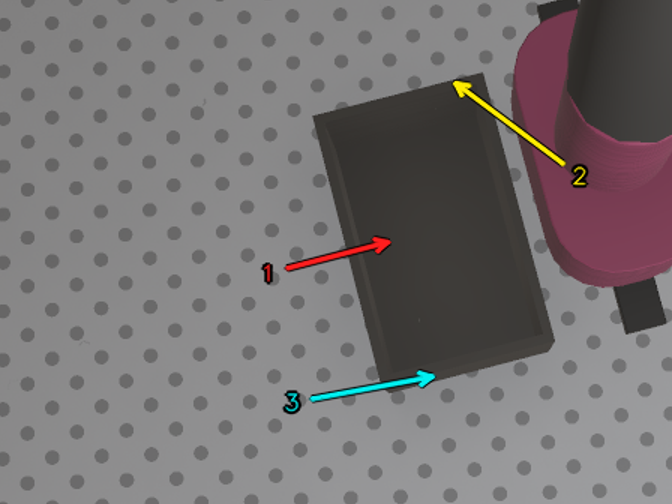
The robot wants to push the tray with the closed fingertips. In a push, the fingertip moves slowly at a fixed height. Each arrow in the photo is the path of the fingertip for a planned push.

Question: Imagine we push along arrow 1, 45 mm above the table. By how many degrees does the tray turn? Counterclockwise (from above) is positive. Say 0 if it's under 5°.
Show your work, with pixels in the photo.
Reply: The push goes from [287, 268] to [387, 242].
In the photo, it goes mostly right.
The center of mass is at [434, 240]. Projected to the push's height, it's at [433, 230].
The push's line passes through the center of mass.
Pushing right, through the center of mass, slides it with almost no turn.
Answer: 0
